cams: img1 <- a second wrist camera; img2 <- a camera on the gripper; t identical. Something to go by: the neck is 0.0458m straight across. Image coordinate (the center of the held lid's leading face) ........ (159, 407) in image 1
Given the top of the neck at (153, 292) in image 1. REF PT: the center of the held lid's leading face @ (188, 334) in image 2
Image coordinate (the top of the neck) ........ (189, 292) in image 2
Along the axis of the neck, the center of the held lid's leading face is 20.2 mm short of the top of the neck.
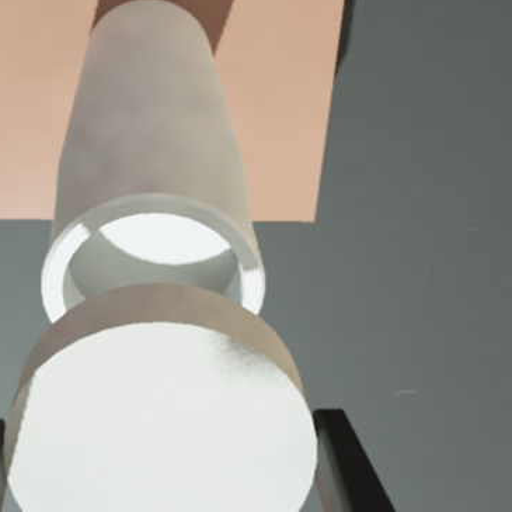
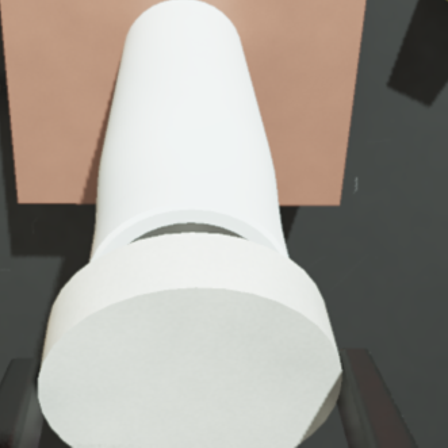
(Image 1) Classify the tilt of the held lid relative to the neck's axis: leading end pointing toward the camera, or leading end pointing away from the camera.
away

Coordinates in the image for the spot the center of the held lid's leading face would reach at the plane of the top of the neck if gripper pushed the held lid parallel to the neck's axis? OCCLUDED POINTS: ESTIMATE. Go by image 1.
(157, 326)

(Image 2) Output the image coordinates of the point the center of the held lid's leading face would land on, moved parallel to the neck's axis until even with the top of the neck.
(186, 259)

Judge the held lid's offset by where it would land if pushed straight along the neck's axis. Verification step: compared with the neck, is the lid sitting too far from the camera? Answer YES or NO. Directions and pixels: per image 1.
YES

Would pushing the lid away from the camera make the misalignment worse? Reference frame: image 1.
Yes

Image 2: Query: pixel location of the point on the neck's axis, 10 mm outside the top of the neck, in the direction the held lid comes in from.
(190, 328)

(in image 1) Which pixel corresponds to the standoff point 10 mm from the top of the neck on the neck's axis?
(154, 327)

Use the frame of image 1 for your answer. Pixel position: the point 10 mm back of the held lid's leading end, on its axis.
(159, 451)

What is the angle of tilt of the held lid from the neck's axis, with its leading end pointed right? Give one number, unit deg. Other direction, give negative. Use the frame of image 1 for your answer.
1

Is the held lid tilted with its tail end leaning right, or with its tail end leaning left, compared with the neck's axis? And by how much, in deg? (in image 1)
left, 1 degree

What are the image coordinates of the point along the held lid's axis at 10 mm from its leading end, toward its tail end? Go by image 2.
(190, 385)

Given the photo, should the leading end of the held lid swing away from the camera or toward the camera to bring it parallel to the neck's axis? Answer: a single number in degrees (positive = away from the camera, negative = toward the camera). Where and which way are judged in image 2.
7

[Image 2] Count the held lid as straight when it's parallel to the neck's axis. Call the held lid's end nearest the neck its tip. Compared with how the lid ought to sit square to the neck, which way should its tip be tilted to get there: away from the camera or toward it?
Away from the camera
